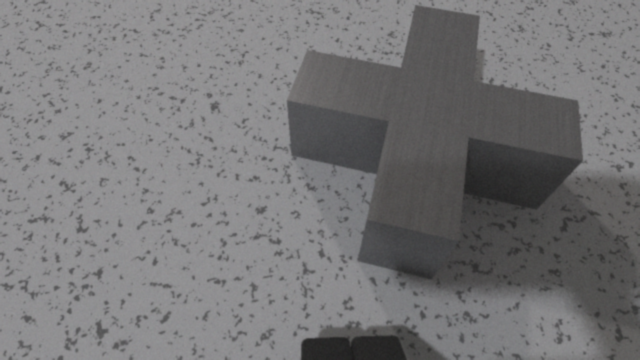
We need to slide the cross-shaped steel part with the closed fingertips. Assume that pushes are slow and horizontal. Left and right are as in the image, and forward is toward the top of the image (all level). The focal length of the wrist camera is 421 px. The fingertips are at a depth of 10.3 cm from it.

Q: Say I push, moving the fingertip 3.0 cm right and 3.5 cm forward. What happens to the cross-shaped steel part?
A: It slides, and turns counterclockwise by about 20° (seen from above).
